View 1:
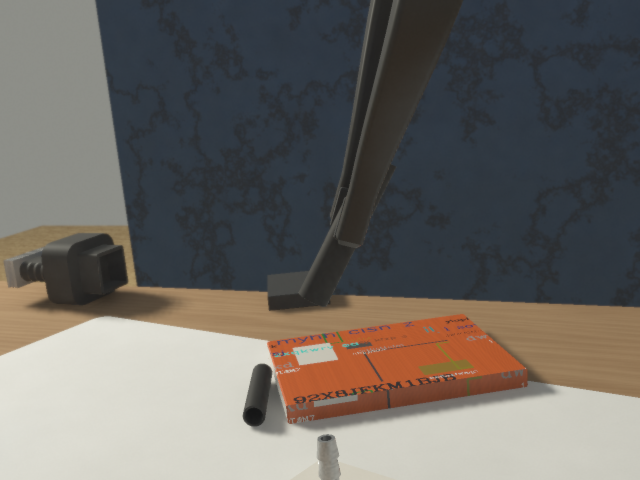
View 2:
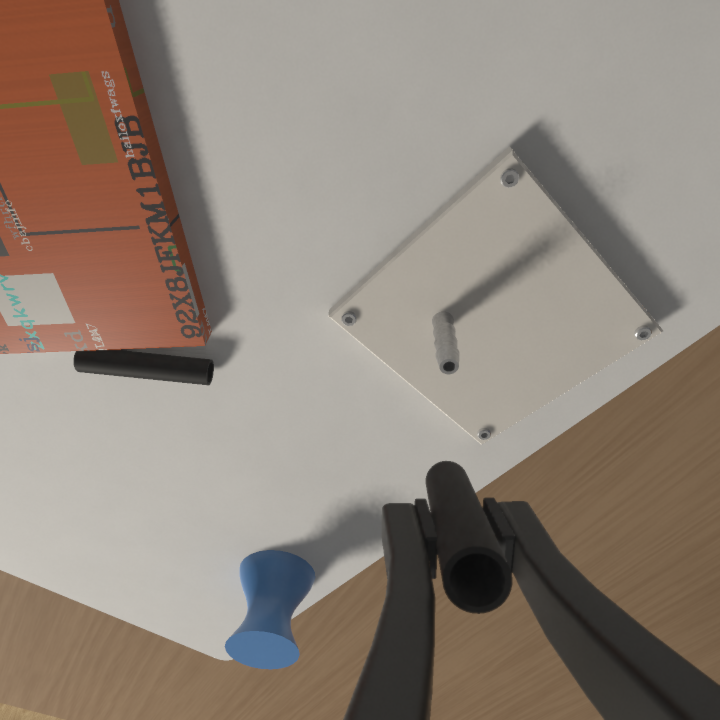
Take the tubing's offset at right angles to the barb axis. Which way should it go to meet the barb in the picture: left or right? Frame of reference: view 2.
Right
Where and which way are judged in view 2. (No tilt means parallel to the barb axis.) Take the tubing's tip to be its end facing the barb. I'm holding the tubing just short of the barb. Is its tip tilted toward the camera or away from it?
Away from the camera.
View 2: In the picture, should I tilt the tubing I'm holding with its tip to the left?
No
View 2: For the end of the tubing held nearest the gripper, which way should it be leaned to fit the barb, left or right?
left
